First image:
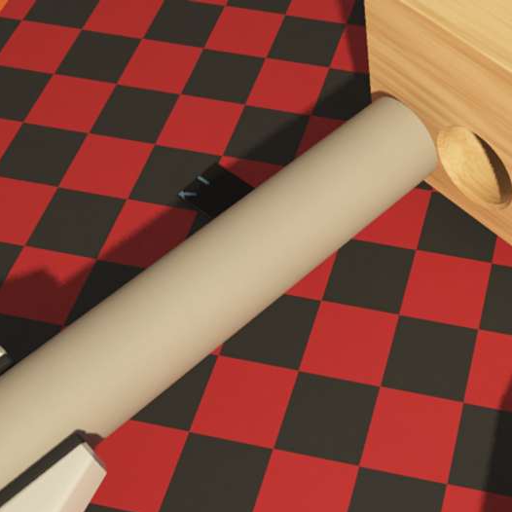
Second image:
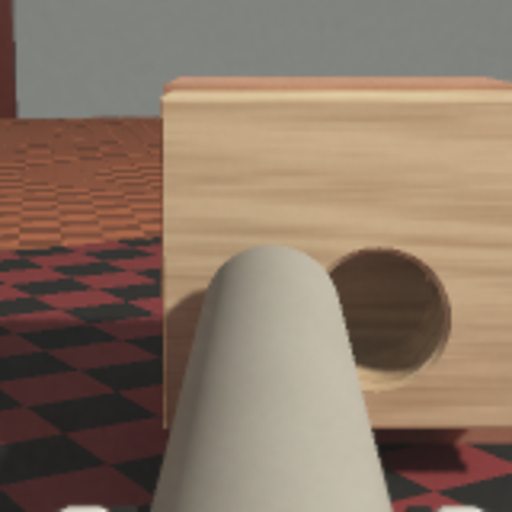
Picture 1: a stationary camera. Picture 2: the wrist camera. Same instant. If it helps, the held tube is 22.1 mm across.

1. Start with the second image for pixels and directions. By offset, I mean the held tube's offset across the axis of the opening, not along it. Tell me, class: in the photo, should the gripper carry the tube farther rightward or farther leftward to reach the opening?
It should carry it farther rightward.
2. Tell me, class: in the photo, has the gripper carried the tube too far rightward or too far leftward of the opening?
It has carried it too far leftward.
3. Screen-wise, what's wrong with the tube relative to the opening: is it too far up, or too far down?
It's too far up on the screen.
